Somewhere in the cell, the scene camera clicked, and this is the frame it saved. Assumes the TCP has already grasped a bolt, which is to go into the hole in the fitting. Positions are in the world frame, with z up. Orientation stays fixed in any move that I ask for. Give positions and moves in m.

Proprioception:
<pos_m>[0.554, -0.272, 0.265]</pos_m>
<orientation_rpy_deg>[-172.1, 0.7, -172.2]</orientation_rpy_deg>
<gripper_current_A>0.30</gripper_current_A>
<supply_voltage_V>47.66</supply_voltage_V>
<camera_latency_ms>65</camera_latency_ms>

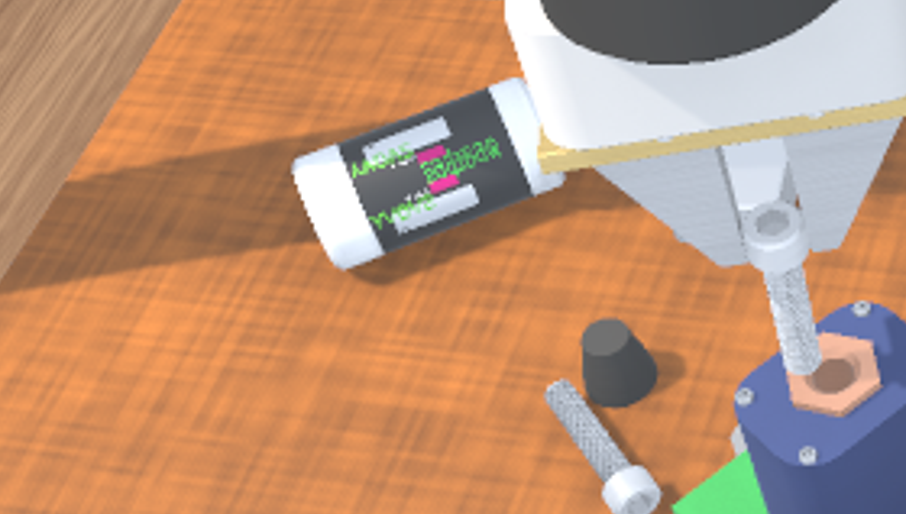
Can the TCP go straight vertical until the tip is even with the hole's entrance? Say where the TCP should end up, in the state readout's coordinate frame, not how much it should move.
[0.554, -0.272, 0.260]
